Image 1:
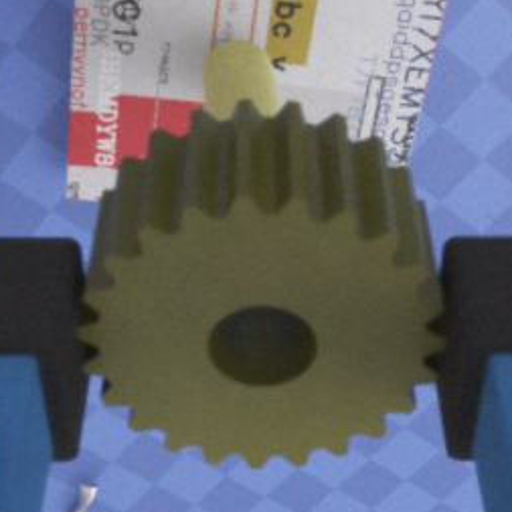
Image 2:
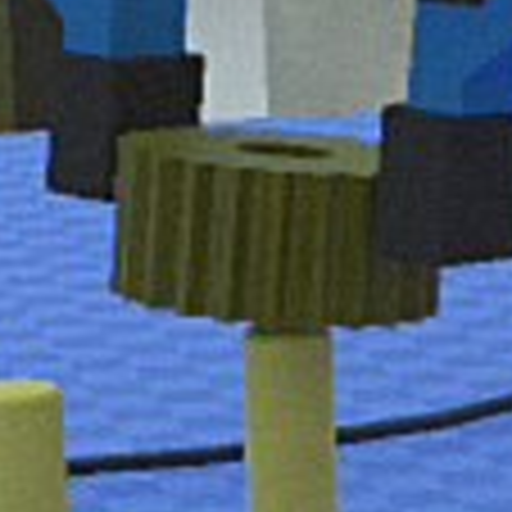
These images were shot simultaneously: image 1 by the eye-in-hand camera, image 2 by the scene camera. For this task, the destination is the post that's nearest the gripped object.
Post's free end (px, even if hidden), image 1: [258, 241]
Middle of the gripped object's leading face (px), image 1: [262, 244]
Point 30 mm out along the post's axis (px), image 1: [280, 424]
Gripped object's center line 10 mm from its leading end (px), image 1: [262, 306]
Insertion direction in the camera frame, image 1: [-0.07, -0.61, 0.79]
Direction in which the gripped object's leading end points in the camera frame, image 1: [0.00, -0.67, 0.74]
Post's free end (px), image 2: [286, 328]
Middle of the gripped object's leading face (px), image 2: [273, 299]
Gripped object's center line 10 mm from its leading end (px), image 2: [280, 206]
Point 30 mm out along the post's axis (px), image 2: [277, 49]
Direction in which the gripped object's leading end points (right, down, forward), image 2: [-0.08, 0.98, 0.18]
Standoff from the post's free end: 3.4 mm
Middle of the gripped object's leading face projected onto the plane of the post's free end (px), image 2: [274, 330]
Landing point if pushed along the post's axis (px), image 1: [259, 227]

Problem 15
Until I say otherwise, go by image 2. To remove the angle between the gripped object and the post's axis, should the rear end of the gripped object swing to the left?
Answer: Yes

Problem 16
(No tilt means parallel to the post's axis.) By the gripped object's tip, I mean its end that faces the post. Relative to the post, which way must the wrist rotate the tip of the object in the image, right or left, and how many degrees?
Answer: Right, 6 degrees

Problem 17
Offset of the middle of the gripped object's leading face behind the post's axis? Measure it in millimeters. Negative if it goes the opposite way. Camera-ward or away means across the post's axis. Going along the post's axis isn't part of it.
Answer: -1.3

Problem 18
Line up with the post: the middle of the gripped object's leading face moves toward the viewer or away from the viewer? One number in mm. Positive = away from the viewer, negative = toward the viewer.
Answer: 1.3

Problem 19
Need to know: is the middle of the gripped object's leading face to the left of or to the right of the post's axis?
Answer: Left

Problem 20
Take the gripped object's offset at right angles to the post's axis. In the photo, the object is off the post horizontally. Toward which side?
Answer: The left side
